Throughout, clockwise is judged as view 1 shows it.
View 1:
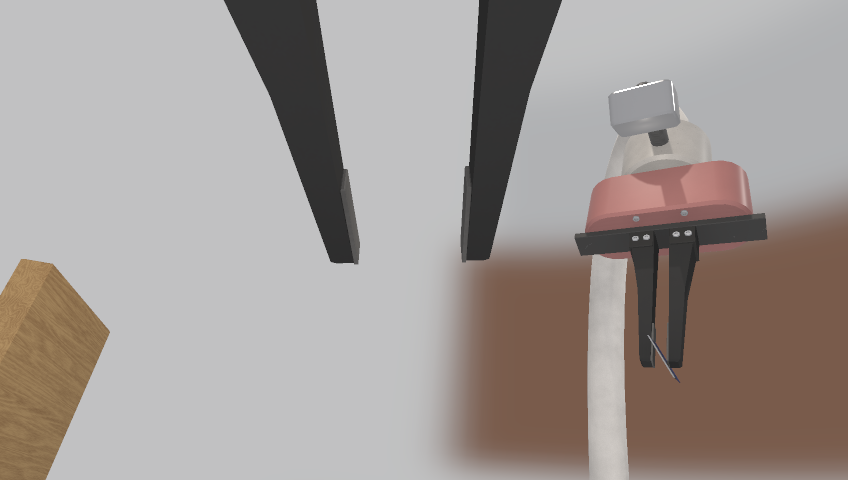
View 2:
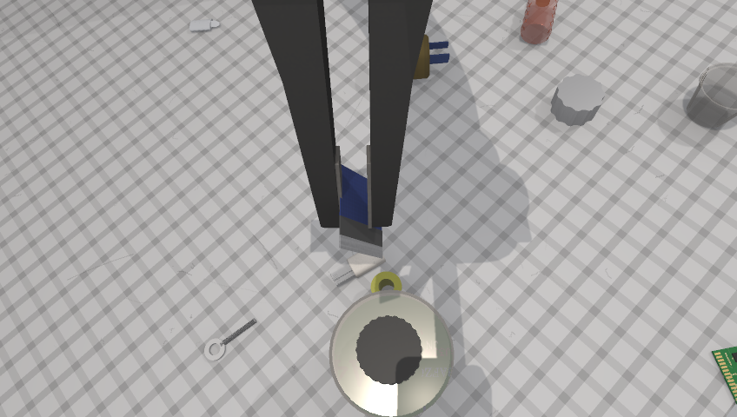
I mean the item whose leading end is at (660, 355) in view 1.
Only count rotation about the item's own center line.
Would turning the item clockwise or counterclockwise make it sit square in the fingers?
clockwise
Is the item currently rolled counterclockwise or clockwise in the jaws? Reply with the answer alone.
counterclockwise
